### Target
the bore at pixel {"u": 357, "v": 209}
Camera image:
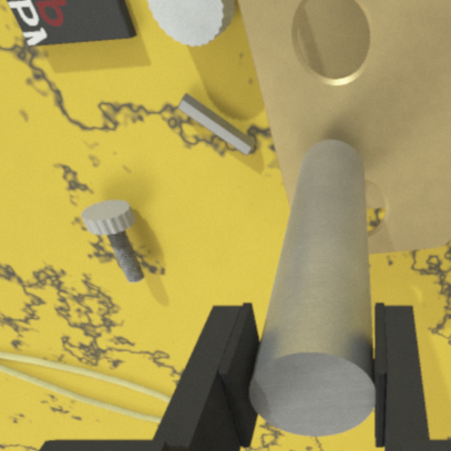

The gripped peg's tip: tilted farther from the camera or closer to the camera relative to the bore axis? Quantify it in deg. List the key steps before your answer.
If it were straight, the gripped peg would be seen about 23° from end-on
It's seen about 21° from end-on
Its tail end leans 23 - 21 = 2° closer to the camera, so its tip points farther from the camera
Answer: Farther, 2 deg

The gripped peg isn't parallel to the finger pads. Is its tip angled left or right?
Left

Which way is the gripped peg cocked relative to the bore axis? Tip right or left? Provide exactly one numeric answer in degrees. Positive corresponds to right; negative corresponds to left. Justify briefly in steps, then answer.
Tip at (332, 173)
50 mm back along its center line: (327, 235)
If it were straight, that would be at (322, 239)
The difference has a component of 4.3 px right
At about 3.26 px/mm, that's 4.3 / 3.26 = 1.3 mm
Its tail end leans asin(1.3 / 50) = 1° that way, so its tip points left
Answer: -1

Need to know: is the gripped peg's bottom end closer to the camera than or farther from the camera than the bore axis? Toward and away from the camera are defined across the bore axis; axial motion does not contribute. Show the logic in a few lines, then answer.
Tip at (332, 173), bore at (357, 209)
Gap along the axis ≈ 10.0 mm
Pushed straight in, it lands at (334, 163)
Its miss has a component of 43.5 px closer to the camera
Scale that way ≈ 2.29 px/mm
Offset = 43.5 / 2.29 = 19.0 mm
Answer: Closer

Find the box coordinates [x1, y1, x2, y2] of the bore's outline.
[328, 181, 385, 235]

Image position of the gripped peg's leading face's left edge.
(300, 169)
